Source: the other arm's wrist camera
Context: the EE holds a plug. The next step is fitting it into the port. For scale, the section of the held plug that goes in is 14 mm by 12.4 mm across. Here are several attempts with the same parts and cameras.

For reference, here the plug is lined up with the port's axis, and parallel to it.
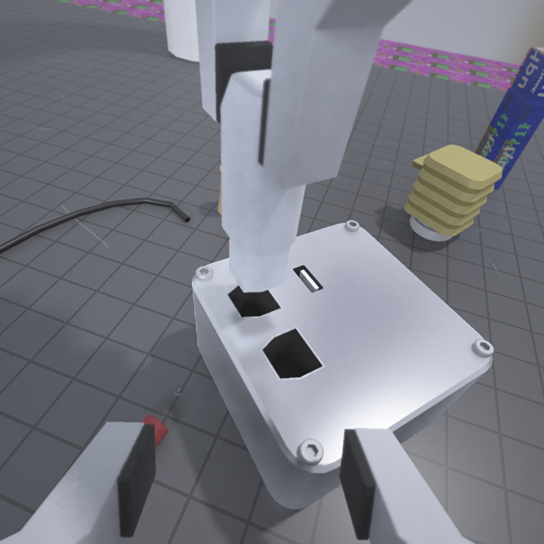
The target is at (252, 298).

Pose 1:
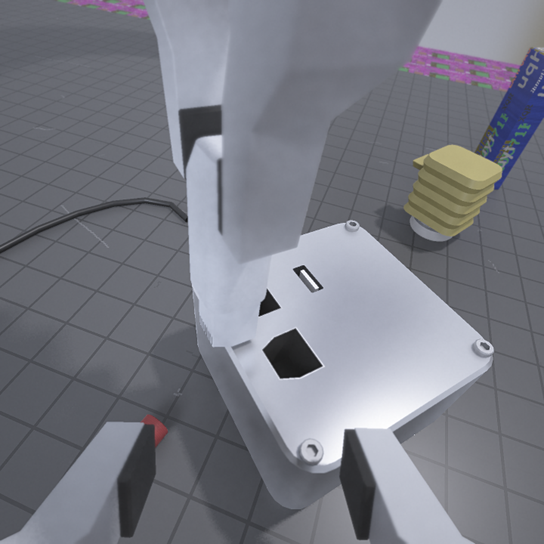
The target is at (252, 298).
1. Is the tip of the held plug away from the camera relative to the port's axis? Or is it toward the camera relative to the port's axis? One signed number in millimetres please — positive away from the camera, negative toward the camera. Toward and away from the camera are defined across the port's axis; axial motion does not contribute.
-13.2

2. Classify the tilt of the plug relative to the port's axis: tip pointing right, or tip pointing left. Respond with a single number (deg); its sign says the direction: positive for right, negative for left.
-1.7
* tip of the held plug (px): (225, 327)
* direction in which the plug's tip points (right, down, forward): [-0.12, 0.74, 0.67]

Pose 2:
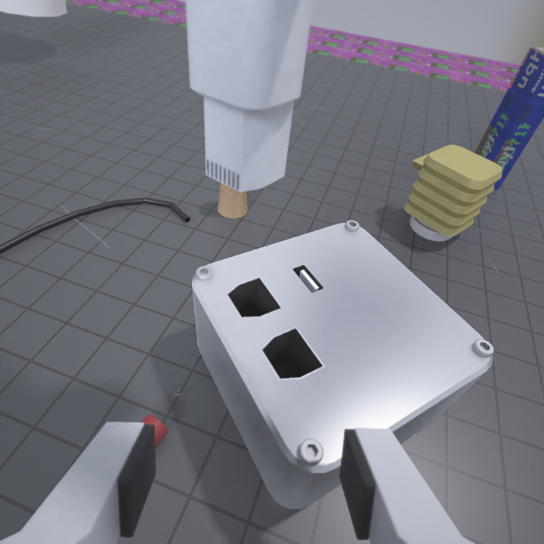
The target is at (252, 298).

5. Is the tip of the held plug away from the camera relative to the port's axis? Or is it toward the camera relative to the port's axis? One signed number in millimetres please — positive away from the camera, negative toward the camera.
-4.8

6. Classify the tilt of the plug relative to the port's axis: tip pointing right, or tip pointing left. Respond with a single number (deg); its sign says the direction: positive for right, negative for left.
-0.2
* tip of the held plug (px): (242, 174)
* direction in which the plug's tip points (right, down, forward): [-0.09, 0.73, 0.68]

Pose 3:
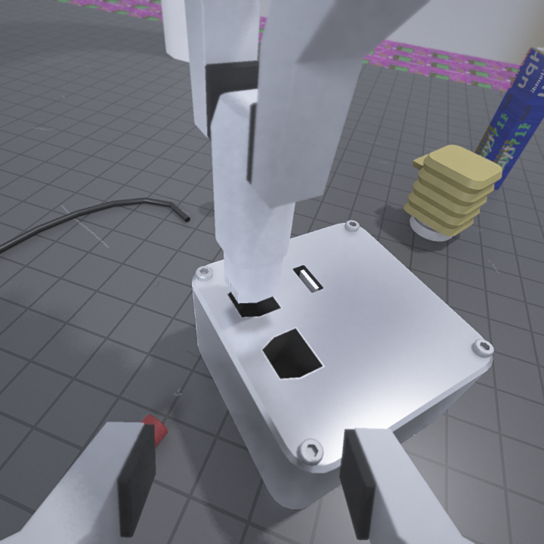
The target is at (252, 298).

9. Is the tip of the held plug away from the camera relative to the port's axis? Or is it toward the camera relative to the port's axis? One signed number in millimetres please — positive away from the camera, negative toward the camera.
-1.1

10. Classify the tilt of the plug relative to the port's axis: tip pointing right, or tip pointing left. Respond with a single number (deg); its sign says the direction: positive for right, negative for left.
+0.9
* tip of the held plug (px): (249, 285)
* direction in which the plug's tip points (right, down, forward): [-0.07, 0.70, 0.71]

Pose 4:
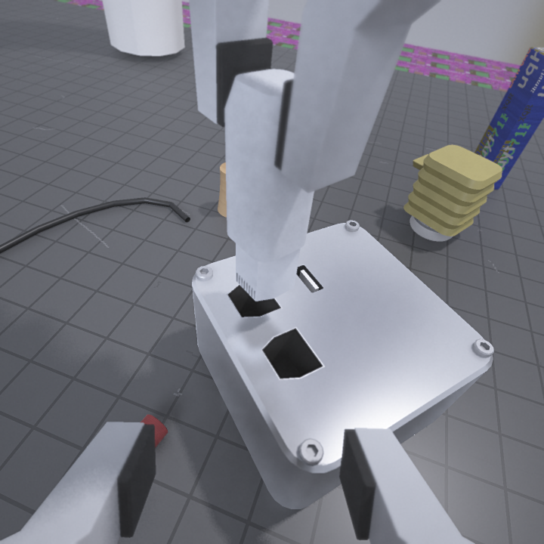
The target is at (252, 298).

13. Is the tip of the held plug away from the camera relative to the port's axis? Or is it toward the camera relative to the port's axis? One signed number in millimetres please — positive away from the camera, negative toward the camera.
-3.7

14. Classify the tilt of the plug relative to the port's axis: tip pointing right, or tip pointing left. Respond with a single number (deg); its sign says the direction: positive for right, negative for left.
+1.4
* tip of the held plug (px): (262, 282)
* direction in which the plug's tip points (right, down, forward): [-0.07, 0.71, 0.70]

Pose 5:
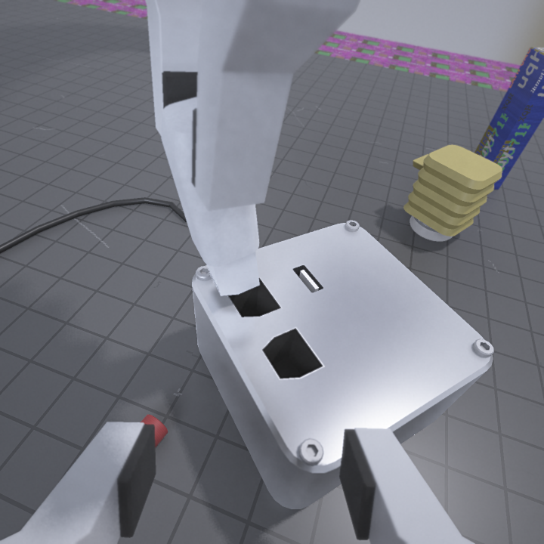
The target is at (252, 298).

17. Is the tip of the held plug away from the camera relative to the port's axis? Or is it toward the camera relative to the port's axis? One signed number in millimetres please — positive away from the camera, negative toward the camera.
+4.4

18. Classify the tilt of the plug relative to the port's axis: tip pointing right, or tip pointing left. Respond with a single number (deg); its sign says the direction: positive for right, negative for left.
+8.2
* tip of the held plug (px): (233, 278)
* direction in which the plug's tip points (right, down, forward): [0.05, 0.63, 0.77]
